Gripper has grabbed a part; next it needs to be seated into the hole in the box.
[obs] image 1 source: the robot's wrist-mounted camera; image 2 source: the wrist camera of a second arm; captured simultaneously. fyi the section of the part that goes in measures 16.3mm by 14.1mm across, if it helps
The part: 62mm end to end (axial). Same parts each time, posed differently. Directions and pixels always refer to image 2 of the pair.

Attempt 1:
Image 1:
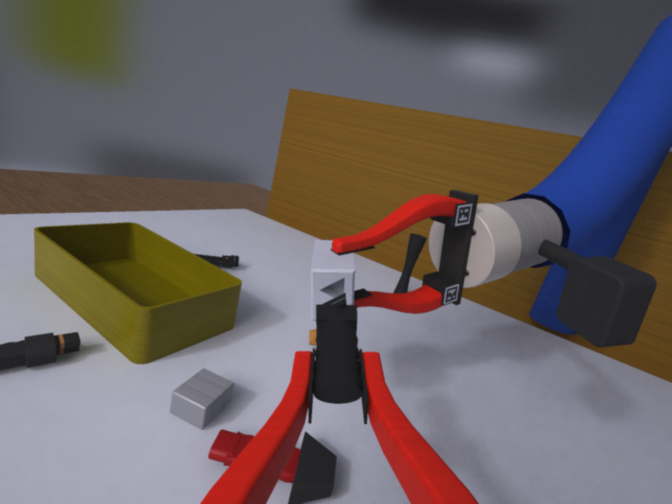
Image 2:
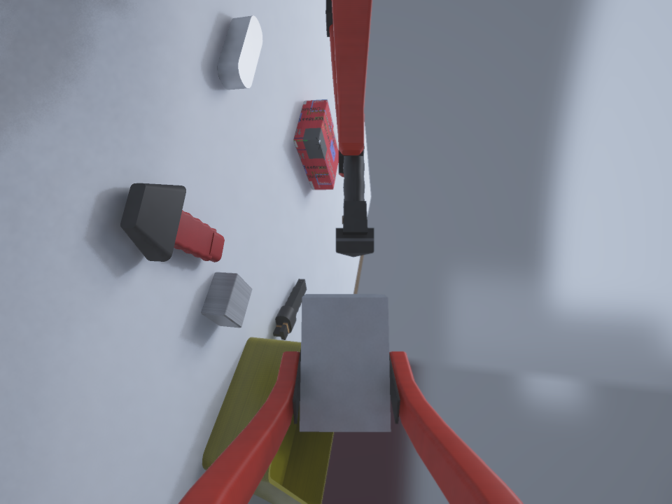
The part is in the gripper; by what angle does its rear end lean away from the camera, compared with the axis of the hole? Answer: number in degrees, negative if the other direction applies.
0

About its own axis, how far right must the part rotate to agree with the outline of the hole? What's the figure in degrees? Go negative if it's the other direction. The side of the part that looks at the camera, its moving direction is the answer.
0

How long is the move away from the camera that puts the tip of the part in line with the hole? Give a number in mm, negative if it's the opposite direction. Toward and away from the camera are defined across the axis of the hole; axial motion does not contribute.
0

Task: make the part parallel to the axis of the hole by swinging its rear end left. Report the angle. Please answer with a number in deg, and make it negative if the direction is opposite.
0

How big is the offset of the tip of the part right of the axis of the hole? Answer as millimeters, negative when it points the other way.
0
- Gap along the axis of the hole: 17 mm

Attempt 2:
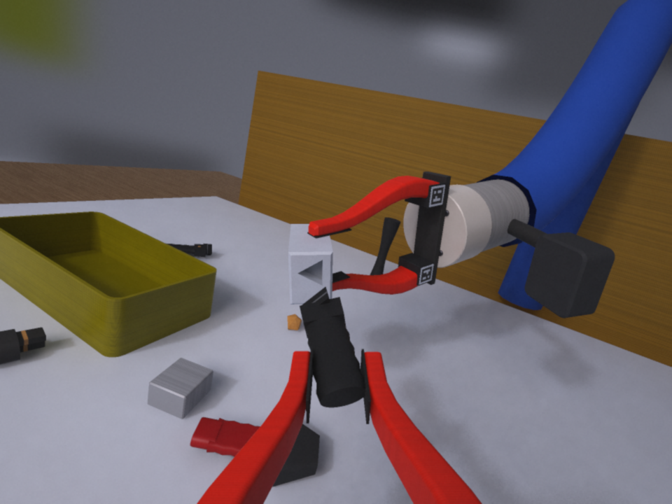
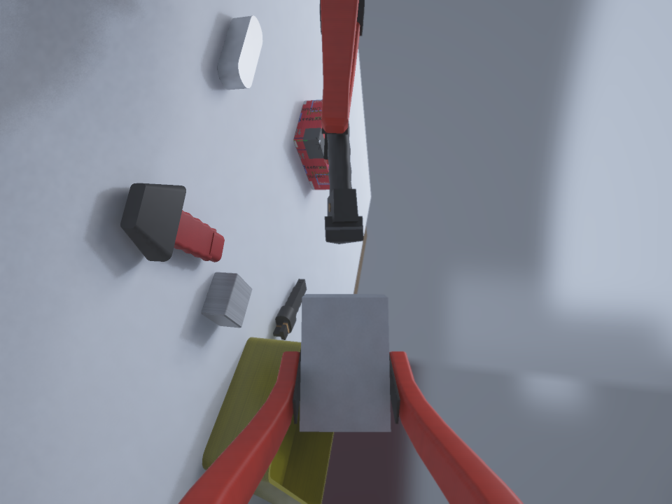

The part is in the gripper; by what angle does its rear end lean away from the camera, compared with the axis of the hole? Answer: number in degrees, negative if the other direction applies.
-6

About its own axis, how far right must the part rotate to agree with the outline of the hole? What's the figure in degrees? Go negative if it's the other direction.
-10

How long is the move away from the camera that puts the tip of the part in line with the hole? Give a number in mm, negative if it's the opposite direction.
2

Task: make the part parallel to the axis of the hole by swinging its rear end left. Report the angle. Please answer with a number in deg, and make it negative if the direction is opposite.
-2

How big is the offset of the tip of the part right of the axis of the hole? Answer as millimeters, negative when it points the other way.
-5
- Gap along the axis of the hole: 22 mm

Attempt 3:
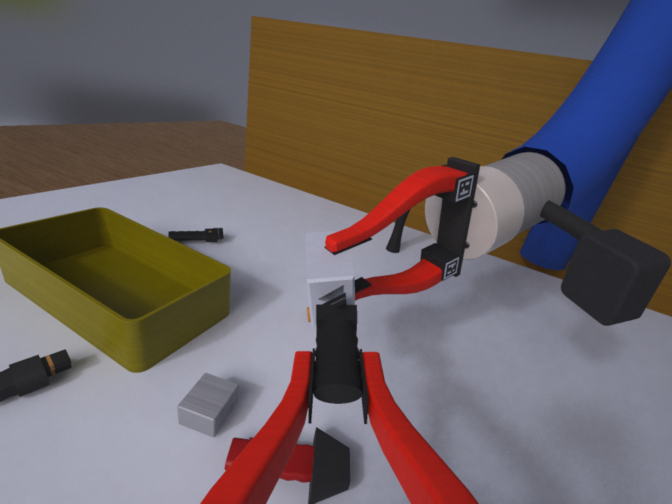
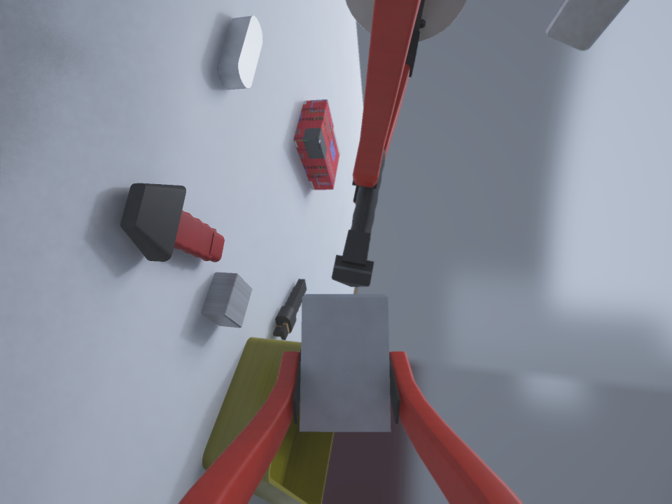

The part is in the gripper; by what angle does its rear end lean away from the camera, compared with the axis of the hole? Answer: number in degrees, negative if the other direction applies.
4

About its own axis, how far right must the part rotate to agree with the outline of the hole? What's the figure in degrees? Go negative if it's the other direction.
4

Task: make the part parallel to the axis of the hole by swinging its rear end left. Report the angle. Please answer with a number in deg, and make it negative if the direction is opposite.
11

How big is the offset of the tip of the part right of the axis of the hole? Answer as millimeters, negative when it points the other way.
-2
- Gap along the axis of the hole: 4 mm

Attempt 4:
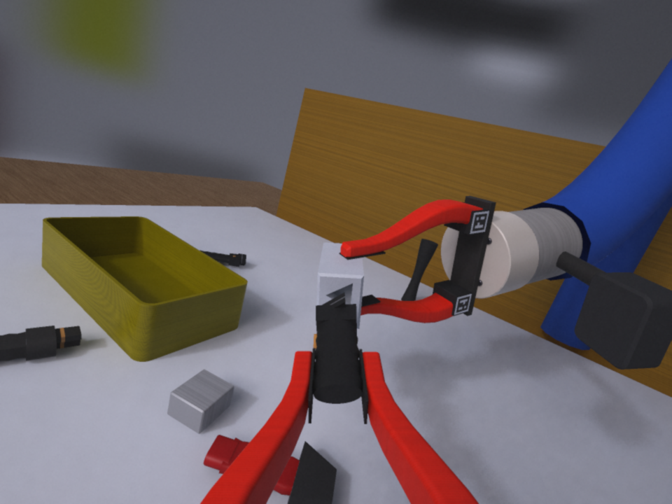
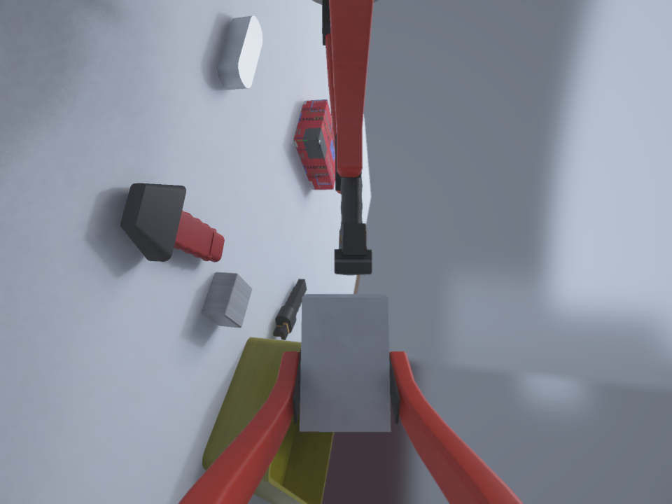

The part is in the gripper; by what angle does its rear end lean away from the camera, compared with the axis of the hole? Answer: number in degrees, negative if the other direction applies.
-2

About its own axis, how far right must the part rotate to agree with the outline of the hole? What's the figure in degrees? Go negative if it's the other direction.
-5

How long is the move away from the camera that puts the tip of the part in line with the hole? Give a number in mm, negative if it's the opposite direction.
-3

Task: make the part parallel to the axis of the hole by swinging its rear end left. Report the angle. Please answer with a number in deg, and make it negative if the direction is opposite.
0

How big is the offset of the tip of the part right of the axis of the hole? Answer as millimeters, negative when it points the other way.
-1
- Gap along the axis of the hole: 9 mm

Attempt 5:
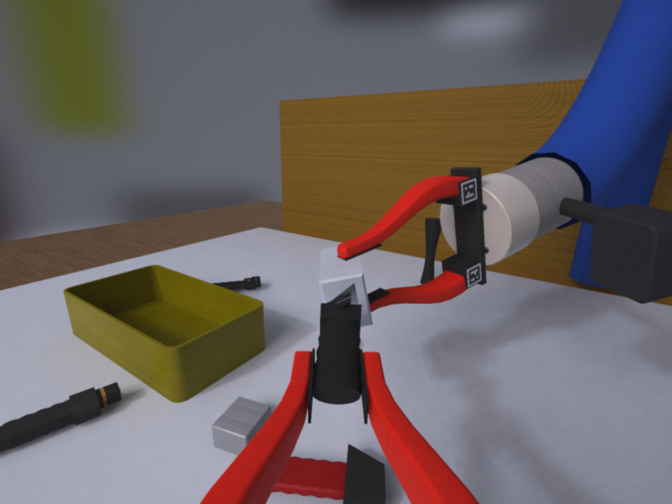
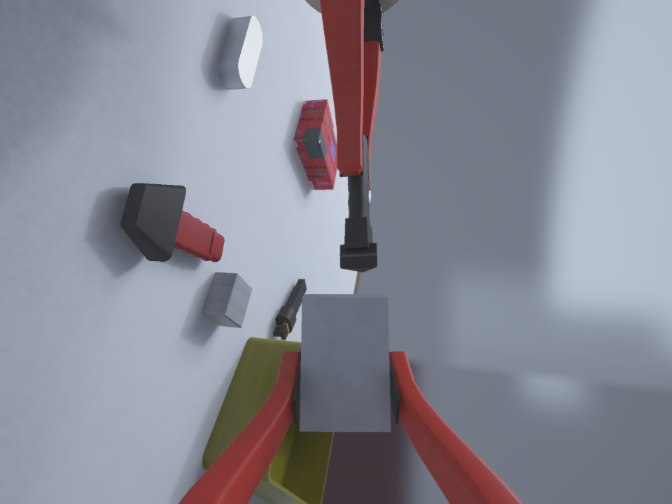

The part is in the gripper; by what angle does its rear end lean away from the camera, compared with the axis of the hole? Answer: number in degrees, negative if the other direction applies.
3

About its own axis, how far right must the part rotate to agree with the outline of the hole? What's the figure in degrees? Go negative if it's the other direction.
12

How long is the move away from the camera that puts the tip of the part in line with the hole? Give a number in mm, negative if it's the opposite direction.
-4

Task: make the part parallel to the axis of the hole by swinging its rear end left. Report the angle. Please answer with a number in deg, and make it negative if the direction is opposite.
-1

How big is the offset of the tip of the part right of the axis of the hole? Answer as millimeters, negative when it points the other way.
2
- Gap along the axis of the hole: 11 mm
